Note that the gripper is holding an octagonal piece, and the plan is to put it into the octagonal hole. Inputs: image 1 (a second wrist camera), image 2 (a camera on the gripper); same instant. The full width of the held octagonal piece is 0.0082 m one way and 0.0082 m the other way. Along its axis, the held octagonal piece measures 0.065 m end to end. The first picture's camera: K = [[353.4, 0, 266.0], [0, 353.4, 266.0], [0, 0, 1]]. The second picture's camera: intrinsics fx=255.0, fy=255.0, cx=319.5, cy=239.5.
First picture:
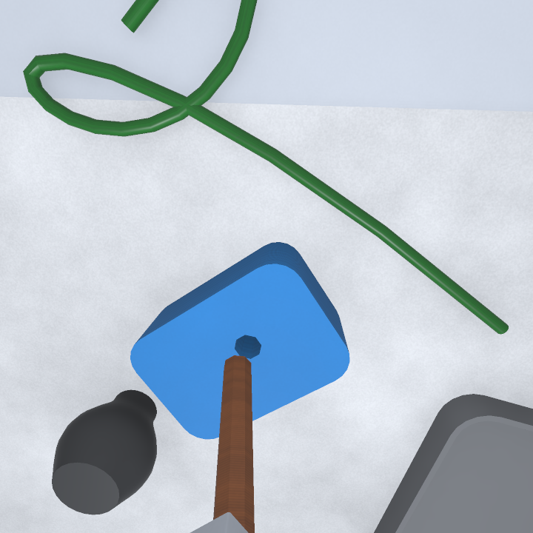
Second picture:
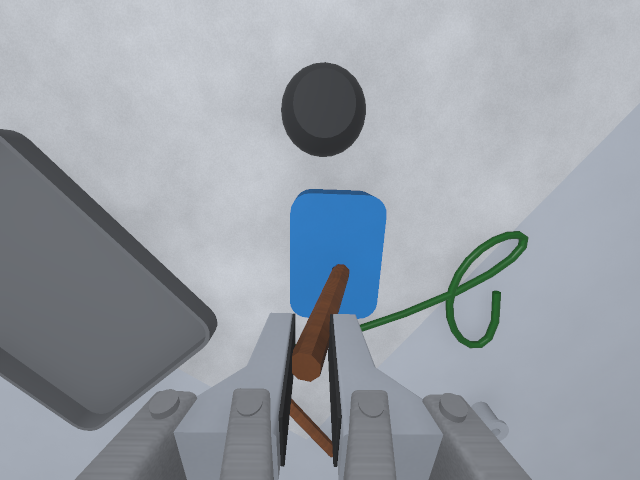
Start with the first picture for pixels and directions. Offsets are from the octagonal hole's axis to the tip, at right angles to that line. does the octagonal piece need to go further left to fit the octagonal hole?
no
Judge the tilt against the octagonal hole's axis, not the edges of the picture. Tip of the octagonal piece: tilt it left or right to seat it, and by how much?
Right by 10°
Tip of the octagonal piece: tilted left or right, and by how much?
Left by 10°
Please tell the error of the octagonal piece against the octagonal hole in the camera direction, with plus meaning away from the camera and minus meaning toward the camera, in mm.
+2.4 mm
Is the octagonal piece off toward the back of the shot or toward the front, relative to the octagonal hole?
Toward the back
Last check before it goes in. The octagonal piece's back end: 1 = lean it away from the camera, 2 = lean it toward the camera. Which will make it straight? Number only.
2
